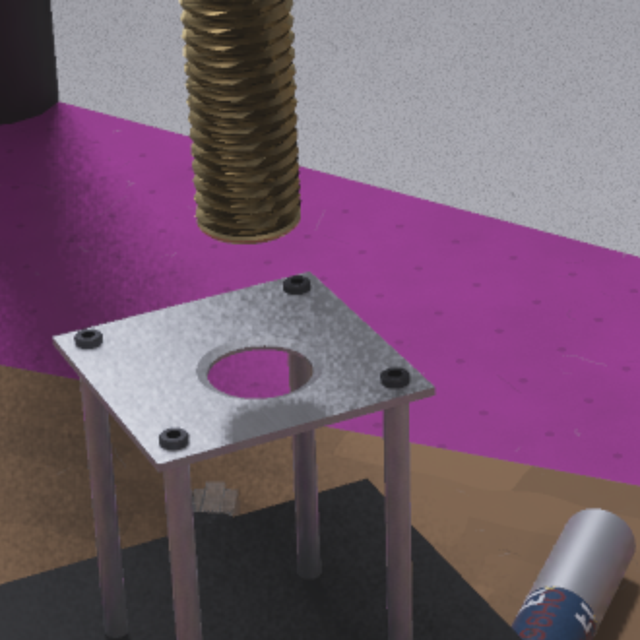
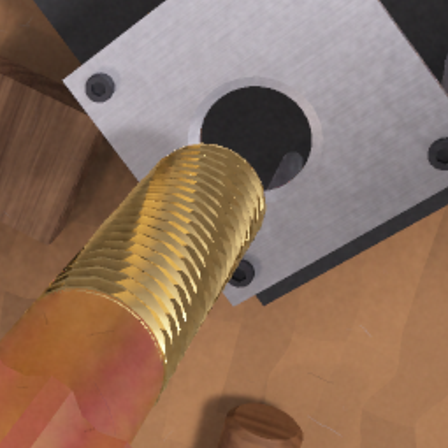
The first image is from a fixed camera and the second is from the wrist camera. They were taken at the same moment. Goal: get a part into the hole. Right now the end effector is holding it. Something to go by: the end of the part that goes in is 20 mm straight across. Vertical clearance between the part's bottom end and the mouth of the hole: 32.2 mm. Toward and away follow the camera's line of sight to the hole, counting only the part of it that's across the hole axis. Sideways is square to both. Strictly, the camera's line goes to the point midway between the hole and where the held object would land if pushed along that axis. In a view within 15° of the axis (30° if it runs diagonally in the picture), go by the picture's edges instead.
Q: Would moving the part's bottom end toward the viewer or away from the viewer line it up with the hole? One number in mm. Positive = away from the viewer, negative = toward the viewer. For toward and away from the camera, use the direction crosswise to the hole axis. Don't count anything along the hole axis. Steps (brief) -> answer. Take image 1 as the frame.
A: Image 1: leading end at (248, 220), hole at (259, 367)
Image 2: leading end at (206, 198), hole at (253, 141)
Let g be the gap along the axis, d the offset away from image 1's camera, and s the offset to the right in image 1
s ≈ -0.5 mm
In image 1 it looks 27.0 mm out along the axis: 0.87 g + 0.49 d = 27.0
In image 2 it looks 11.6 mm out along the axis: 0.33 g - 0.62 d + 0.71 s = 11.6
Solving: g = 32.2 mm, d = -2.1 mm
So: 2.1
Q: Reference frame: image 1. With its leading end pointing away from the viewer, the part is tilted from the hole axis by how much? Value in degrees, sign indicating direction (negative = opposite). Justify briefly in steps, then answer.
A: If it were straight, the part would be seen about 64° from end-on
It's seen about 62° from end-on
Its back end leans 64 - 62 = 2° toward the viewer, so its leading end points away from the viewer
So: 2
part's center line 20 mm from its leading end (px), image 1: (243, 121)
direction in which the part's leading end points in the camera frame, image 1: [0.05, 0.83, 0.56]
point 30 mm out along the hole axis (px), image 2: (221, 195)
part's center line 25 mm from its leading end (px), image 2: (163, 256)
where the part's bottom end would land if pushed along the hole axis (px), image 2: (242, 140)
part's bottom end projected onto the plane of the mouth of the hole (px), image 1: (257, 373)
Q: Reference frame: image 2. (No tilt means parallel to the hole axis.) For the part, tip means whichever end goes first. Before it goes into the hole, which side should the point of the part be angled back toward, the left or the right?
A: It should be angled back toward the left.
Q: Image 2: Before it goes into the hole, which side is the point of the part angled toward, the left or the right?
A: It's angled toward the right.
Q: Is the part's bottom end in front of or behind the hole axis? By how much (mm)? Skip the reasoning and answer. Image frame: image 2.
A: behind, 1.0 mm
